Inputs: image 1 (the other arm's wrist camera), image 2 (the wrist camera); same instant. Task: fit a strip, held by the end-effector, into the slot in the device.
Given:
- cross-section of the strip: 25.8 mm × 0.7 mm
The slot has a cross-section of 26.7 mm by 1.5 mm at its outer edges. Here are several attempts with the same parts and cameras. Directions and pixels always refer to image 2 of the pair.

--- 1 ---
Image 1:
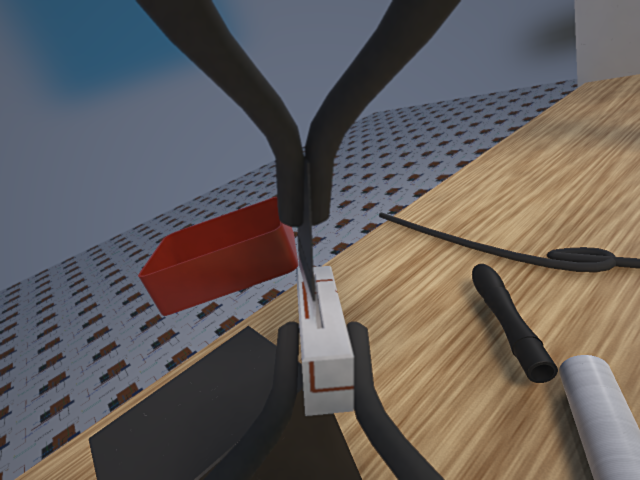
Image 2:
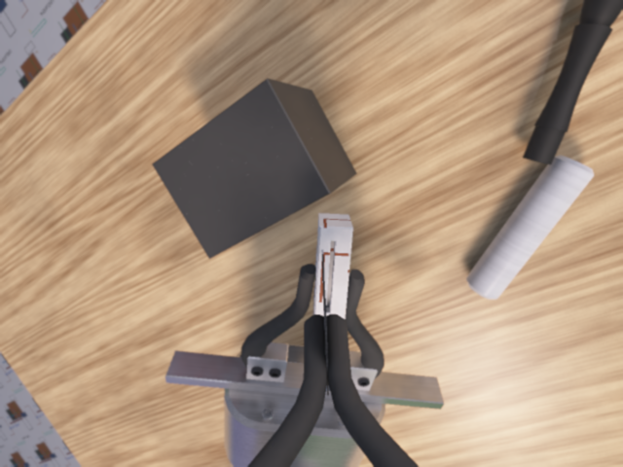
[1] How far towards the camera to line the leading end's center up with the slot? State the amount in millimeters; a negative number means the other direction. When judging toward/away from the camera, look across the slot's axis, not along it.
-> +0.8

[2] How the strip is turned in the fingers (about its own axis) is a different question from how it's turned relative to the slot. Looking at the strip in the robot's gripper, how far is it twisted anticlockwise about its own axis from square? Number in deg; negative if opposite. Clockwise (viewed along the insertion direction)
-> 0

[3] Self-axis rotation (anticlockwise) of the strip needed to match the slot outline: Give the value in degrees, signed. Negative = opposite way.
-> -5

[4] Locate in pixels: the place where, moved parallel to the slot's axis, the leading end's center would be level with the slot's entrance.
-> (323, 280)

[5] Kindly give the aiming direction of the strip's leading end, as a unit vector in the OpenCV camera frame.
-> [0.01, -0.31, 0.95]

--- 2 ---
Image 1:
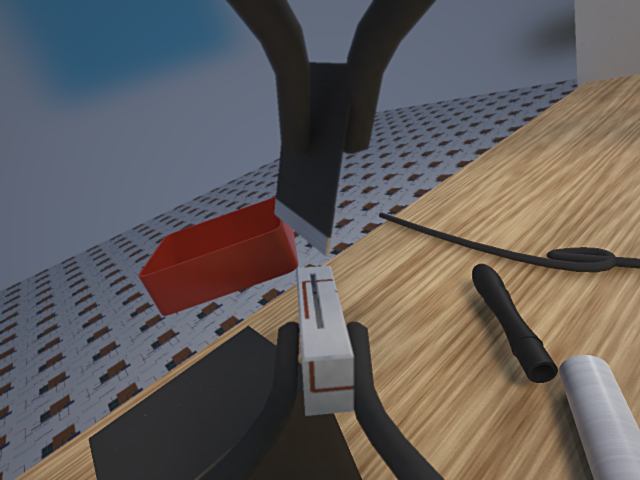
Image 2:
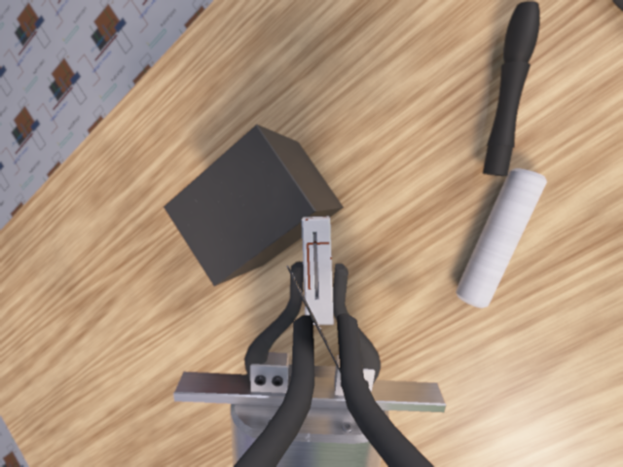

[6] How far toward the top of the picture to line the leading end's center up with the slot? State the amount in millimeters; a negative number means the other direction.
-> +7.1

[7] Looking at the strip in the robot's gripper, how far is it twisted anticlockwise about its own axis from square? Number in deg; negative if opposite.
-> +24

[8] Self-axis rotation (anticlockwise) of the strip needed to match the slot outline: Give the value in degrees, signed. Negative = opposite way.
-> -24

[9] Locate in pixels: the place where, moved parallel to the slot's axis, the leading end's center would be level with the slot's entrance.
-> (306, 284)

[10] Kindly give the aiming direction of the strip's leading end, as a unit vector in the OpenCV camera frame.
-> [-0.14, -0.08, 0.99]

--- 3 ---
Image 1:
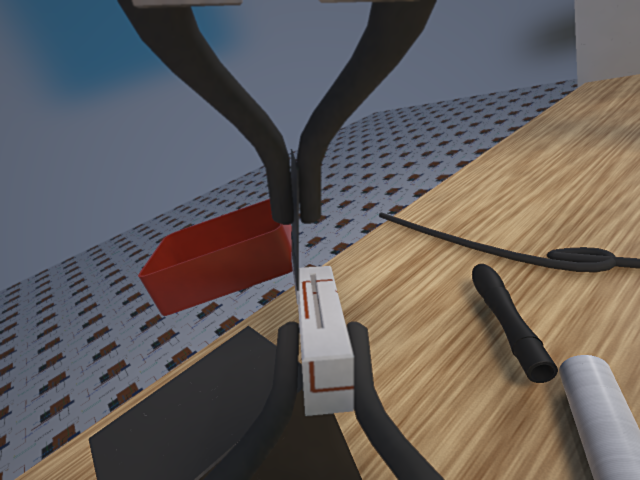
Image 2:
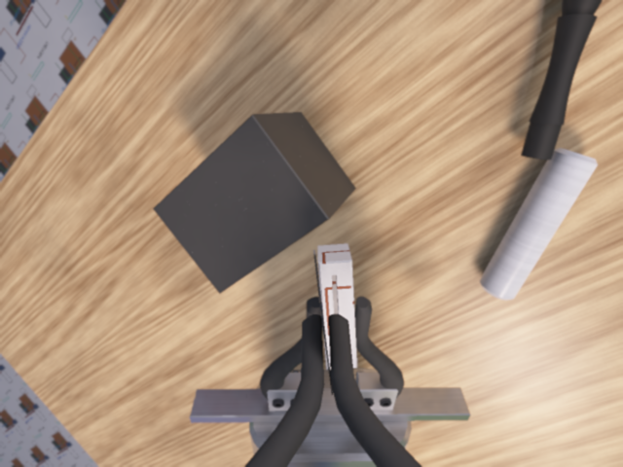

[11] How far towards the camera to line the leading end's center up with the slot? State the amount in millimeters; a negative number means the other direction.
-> -10.0

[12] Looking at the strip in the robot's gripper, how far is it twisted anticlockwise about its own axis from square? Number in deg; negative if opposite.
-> +4

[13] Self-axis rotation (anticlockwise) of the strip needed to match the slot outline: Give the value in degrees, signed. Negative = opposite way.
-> -2

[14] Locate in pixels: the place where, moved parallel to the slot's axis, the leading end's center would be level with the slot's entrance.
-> (318, 285)

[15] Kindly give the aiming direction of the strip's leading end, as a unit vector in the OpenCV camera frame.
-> [-0.04, -0.31, 0.95]

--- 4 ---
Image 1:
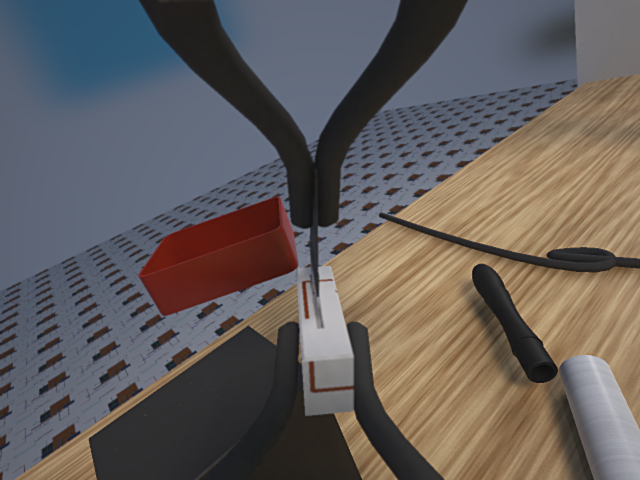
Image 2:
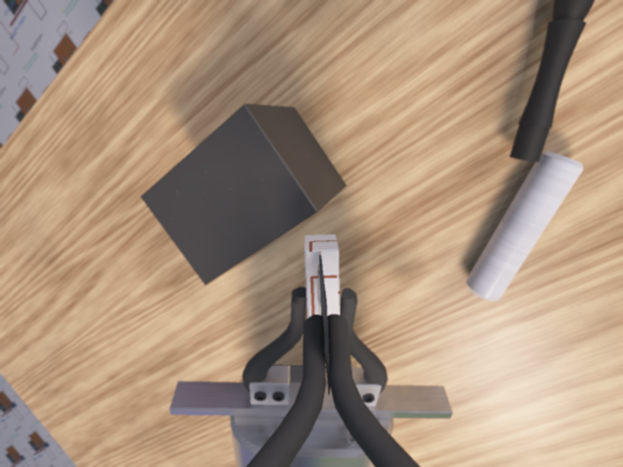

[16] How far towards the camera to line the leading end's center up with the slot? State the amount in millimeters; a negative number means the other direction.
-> -5.3

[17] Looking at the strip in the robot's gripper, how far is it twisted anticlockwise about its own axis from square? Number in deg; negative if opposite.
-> 0

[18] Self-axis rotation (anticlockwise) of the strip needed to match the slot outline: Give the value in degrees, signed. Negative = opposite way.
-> 0

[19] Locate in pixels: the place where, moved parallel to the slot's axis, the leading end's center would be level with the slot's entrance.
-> (320, 287)

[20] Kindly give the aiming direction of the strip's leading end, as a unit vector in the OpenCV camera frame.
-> [-0.02, -0.28, 0.96]

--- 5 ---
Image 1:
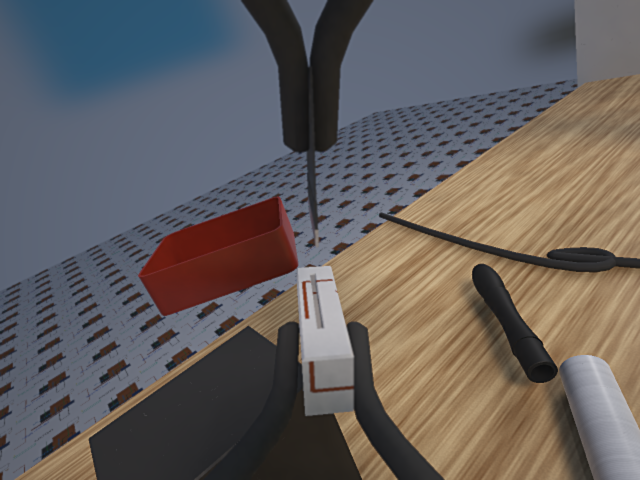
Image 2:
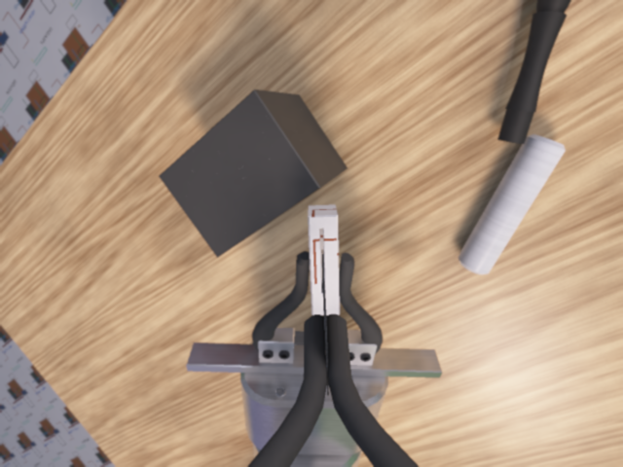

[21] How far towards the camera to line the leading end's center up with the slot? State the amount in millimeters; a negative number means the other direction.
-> 0.0

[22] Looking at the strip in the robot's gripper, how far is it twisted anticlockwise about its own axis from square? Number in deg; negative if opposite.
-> 0

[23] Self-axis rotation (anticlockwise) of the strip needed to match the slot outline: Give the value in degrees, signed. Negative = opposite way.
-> 0

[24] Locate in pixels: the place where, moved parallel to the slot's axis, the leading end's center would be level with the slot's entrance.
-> (322, 261)

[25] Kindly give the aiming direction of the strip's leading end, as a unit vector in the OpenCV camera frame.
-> [0.01, -0.31, 0.95]
